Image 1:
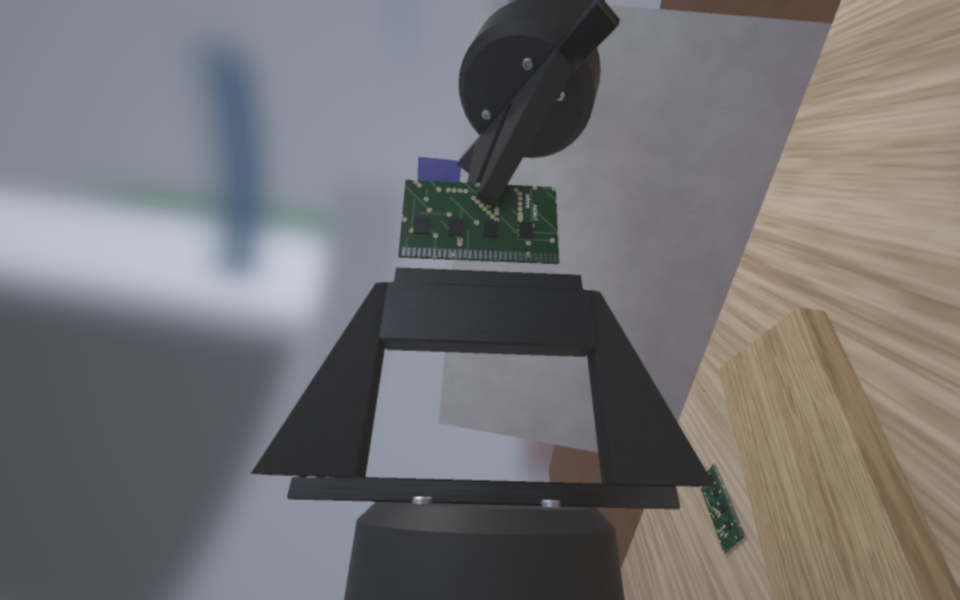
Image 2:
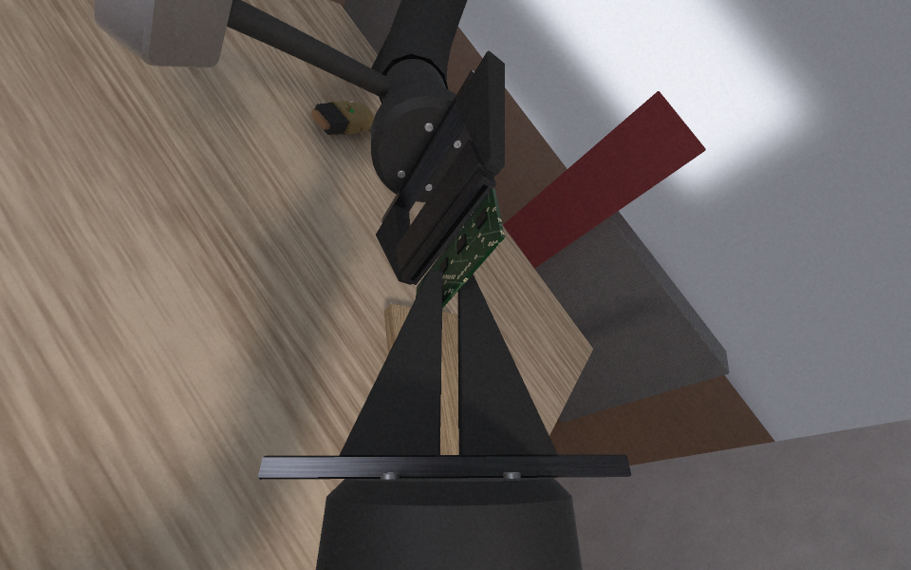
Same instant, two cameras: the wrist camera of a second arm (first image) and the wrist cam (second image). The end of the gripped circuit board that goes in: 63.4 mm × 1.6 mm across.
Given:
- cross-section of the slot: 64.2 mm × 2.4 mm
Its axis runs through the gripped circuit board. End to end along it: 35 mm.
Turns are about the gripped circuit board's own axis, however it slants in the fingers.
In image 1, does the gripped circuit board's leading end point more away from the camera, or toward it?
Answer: toward
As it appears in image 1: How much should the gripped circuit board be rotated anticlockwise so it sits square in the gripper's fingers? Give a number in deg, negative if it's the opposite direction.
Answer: -29
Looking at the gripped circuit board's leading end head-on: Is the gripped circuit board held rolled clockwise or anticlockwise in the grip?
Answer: anticlockwise
